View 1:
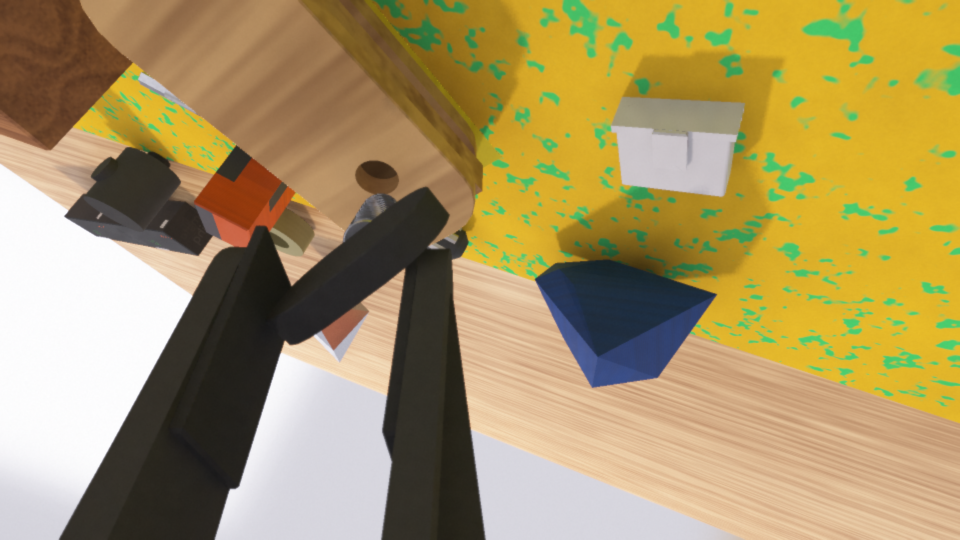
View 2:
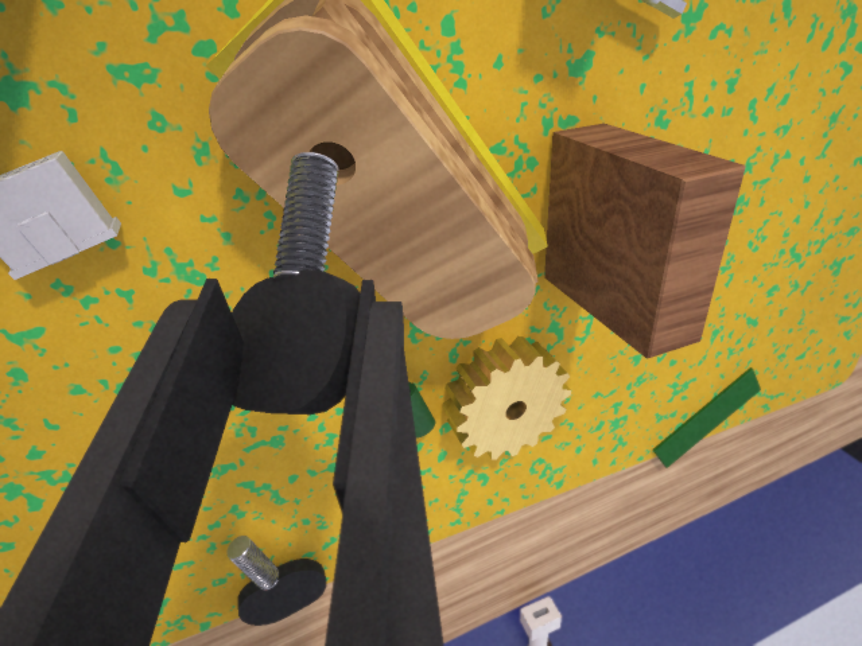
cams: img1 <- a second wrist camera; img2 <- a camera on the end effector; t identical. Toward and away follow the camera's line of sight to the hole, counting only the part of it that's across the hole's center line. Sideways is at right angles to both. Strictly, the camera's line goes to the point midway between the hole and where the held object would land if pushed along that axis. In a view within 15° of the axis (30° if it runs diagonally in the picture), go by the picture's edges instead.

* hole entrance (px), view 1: [377, 178]
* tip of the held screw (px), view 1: [381, 212]
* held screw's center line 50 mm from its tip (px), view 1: [345, 288]
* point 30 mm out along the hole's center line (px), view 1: [357, 266]
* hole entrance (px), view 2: [331, 164]
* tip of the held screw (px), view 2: [315, 164]
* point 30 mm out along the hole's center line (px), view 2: [309, 251]
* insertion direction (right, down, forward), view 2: [0.01, -0.74, 0.67]
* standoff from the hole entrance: 7.6 mm
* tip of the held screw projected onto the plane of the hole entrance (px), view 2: [321, 145]
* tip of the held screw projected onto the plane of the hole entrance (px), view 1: [385, 192]

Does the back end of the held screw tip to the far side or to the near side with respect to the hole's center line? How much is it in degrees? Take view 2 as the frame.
far side, 28°

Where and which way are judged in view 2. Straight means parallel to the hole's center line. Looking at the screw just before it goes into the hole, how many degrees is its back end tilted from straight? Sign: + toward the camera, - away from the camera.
-28°

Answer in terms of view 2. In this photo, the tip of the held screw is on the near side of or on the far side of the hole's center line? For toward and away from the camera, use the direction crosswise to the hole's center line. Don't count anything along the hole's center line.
near side

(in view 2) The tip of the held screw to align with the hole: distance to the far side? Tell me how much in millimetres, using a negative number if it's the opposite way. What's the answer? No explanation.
3.7

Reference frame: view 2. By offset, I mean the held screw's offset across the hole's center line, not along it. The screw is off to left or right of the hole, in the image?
Left

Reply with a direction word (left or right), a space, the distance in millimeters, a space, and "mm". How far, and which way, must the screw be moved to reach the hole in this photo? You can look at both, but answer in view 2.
right 3.2 mm
